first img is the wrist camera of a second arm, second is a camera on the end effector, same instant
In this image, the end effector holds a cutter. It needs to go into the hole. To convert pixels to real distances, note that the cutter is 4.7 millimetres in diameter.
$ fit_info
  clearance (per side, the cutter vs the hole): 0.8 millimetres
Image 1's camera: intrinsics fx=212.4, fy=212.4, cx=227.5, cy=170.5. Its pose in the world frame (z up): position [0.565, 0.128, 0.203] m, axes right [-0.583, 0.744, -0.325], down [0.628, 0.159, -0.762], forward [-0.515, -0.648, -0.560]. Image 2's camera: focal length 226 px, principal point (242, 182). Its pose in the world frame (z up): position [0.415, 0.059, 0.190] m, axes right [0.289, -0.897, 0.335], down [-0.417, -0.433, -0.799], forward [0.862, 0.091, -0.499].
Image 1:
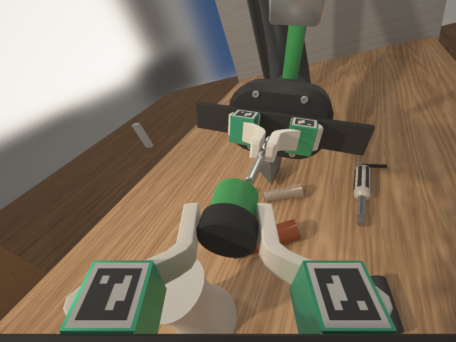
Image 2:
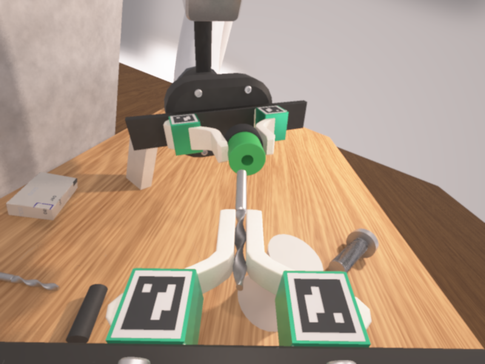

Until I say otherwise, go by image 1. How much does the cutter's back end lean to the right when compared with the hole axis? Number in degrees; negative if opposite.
8

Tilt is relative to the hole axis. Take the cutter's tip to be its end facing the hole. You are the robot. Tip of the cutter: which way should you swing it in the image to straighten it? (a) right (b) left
a

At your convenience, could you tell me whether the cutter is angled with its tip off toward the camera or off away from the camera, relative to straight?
Toward

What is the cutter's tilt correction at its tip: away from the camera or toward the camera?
The tip needs 8° away from the camera.
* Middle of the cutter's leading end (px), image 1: (249, 181)
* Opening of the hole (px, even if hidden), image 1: (236, 194)
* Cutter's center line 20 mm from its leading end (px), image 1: (258, 162)
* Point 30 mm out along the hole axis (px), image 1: (246, 154)
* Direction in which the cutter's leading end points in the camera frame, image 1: [-0.33, 0.50, -0.80]
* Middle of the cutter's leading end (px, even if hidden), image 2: (241, 172)
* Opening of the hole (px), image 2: (247, 160)
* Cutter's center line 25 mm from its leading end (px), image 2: (240, 213)
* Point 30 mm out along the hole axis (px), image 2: (257, 195)
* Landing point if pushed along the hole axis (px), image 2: (239, 162)
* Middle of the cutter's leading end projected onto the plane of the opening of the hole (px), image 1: (246, 197)

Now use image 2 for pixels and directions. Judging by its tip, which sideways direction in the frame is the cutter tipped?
Right
